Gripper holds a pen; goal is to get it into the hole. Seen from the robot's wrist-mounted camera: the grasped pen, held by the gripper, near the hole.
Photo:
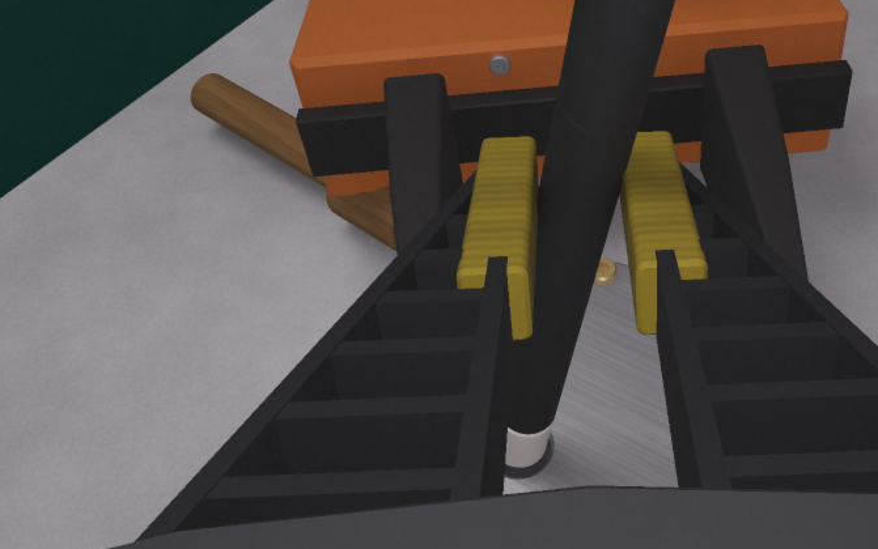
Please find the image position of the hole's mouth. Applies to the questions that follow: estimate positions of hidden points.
(519, 446)

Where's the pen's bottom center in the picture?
(518, 444)

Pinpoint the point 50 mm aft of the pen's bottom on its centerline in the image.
(560, 267)

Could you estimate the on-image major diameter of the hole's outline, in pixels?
63 px

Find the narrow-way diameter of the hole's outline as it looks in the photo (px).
56 px

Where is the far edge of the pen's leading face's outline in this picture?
(515, 424)

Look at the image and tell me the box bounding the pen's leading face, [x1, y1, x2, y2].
[496, 424, 539, 464]

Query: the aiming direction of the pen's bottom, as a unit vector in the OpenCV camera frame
[-0.17, 0.66, 0.73]

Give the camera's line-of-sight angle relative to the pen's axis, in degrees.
28.3°

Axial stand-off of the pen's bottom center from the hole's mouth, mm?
2.3 mm

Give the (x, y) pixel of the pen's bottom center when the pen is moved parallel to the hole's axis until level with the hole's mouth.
(519, 450)

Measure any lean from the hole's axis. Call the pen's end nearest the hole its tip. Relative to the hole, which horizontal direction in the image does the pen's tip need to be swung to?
Right

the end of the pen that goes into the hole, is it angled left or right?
left

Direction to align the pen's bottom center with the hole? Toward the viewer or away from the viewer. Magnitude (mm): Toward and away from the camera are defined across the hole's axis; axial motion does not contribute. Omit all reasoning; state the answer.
away, 0.8 mm

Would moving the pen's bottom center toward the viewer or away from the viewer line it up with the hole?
away

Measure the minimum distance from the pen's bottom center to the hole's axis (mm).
0.8 mm
